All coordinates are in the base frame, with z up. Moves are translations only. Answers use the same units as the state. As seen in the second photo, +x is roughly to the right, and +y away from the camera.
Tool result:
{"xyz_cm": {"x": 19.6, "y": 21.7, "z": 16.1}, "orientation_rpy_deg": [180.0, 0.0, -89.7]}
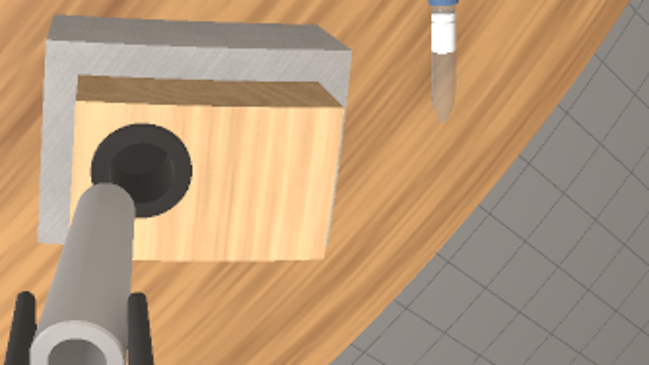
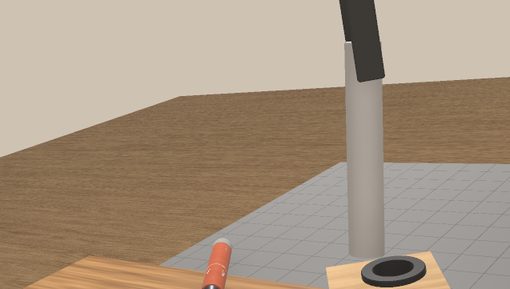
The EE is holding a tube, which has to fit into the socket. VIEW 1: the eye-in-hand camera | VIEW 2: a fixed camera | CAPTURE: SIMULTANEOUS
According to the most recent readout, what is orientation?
[180.0, 0.0, -89.7]
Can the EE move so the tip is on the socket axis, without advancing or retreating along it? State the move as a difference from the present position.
{"x": 0.9, "y": -1.0, "z": 0.0}
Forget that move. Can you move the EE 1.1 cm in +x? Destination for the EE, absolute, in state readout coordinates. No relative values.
{"x": 20.7, "y": 21.7, "z": 16.1}
